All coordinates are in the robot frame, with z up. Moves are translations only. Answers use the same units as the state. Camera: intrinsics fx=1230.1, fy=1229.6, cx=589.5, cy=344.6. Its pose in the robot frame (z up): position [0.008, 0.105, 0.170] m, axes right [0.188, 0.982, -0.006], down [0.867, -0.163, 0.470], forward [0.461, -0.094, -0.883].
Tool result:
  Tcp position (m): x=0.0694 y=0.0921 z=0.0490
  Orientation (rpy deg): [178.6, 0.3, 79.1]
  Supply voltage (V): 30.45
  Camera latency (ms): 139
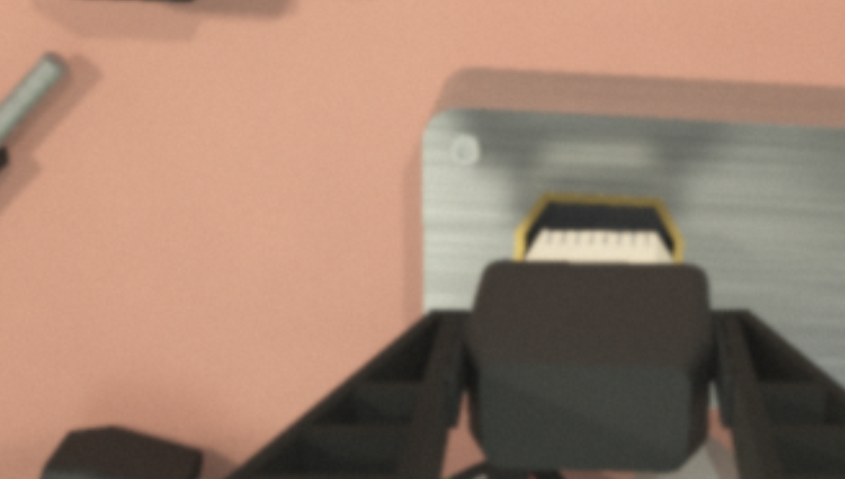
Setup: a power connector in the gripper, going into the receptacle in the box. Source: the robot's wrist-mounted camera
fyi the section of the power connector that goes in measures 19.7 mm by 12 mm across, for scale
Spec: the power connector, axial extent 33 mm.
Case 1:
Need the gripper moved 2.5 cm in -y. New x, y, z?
x=0.0694 y=0.0671 z=0.0490
